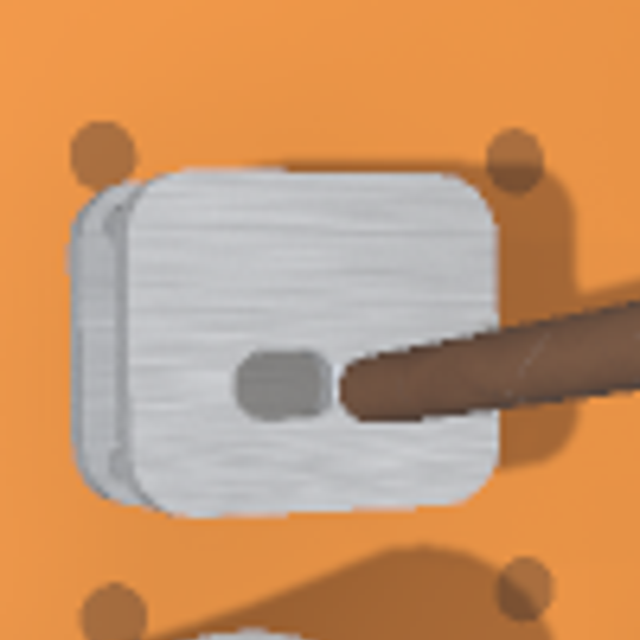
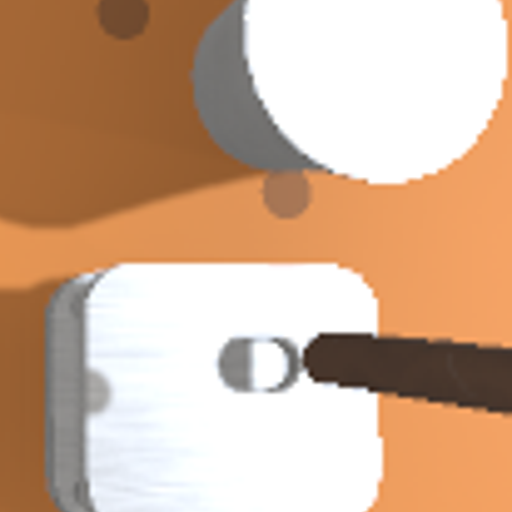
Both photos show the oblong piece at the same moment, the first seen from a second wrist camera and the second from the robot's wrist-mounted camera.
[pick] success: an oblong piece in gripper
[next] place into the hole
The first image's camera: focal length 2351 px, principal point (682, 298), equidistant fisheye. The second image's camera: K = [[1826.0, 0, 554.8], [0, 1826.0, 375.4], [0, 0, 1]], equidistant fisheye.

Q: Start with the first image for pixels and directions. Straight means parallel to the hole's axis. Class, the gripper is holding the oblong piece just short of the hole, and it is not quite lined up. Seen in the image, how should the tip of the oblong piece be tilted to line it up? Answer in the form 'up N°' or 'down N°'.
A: up 4.5°
